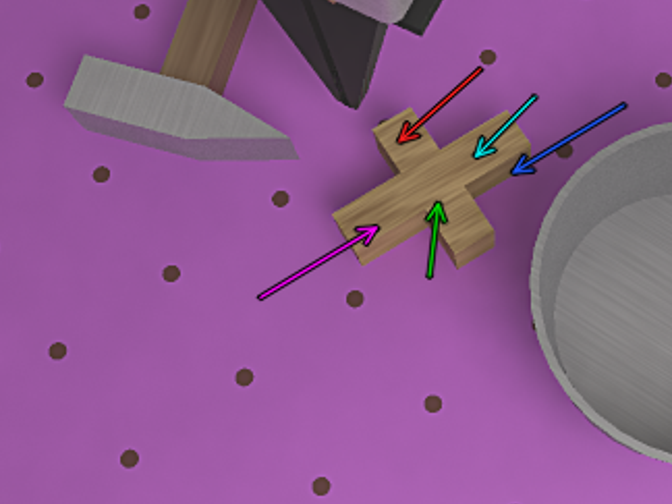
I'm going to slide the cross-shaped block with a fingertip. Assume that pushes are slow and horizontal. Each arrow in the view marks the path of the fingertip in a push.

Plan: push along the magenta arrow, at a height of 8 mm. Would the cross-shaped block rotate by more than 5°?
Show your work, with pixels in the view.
The push goes from [260, 297] to [375, 228].
In the view, it goes mostly right.
The center of mass is at [434, 188].
The push's line passes through the center of mass.
Pushing right, through the center of mass, slides it with almost no turn.
Answer: No.
